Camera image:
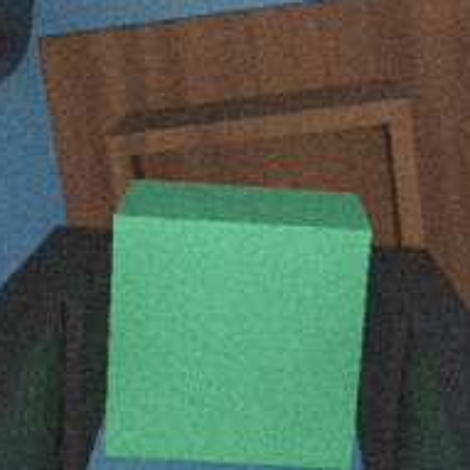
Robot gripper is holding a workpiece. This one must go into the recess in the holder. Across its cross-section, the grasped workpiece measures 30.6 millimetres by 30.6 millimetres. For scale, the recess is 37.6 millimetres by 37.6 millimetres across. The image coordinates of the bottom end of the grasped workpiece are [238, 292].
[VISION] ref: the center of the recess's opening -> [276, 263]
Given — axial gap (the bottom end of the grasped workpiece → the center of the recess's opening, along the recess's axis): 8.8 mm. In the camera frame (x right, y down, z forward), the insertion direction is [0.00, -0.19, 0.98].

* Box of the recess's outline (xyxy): [130, 122, 416, 398]
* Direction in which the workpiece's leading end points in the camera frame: [0.00, -0.19, 0.98]
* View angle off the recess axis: 17°
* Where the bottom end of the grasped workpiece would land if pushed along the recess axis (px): [239, 274]
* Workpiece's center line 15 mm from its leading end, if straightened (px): [235, 330]
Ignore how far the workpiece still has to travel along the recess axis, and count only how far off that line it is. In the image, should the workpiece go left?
No
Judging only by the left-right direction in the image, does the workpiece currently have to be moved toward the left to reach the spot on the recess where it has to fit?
No
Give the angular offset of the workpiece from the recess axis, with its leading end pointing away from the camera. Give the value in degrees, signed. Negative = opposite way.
0
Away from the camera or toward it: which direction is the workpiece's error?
Away from the camera.
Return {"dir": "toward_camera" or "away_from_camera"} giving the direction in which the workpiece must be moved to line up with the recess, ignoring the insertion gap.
{"dir": "toward_camera"}
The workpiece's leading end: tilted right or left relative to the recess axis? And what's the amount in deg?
0°
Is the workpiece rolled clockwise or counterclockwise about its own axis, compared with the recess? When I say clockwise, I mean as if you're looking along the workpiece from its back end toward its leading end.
Clockwise
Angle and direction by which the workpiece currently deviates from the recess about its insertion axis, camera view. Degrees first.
11° clockwise
